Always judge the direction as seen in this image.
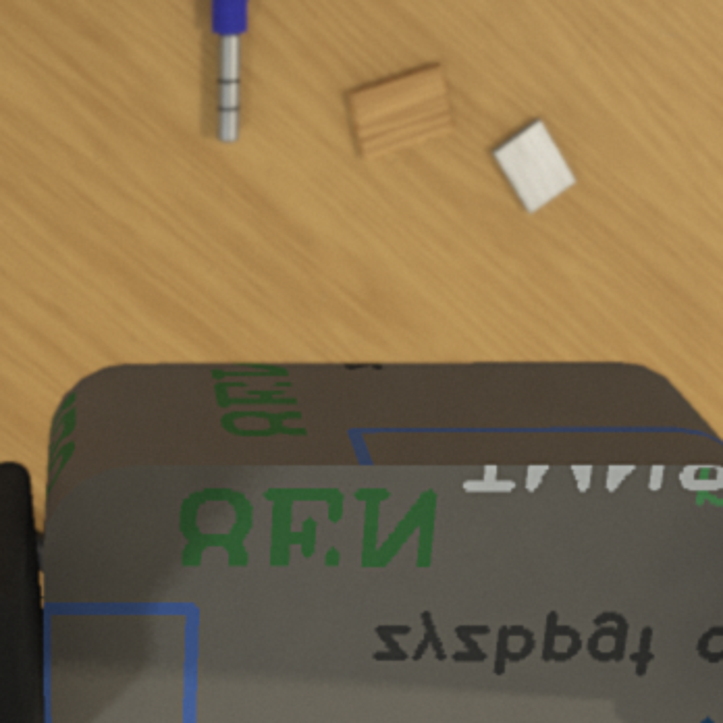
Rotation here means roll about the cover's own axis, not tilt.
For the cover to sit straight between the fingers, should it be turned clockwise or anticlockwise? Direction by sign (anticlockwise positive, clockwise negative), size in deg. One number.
4
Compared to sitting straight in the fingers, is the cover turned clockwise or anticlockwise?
Clockwise
